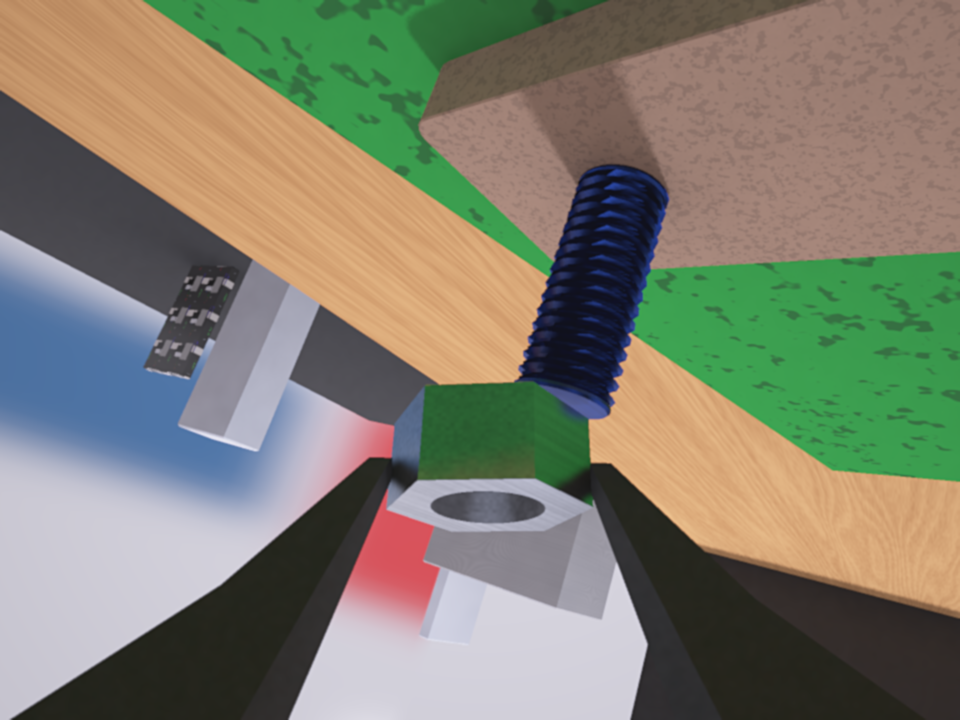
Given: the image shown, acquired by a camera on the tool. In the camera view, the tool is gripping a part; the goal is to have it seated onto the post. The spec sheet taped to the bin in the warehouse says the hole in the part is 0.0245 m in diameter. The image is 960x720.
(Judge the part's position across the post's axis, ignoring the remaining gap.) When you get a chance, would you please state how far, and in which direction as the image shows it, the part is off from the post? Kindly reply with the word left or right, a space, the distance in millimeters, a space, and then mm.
left 14.3 mm
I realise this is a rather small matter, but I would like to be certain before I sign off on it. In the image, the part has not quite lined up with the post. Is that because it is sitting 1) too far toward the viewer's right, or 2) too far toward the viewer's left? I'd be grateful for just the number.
2
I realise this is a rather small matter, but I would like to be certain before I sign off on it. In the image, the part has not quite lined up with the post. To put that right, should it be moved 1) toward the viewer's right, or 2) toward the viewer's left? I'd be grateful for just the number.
1
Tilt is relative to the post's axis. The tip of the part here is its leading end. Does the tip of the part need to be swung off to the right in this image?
Yes.
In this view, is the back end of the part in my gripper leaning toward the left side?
No
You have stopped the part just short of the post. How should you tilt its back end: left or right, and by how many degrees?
Left, 16°
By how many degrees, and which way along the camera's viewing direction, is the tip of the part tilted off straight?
12° away from the camera
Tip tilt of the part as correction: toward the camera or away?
As correction, the tip should be tilted 12° toward the camera.
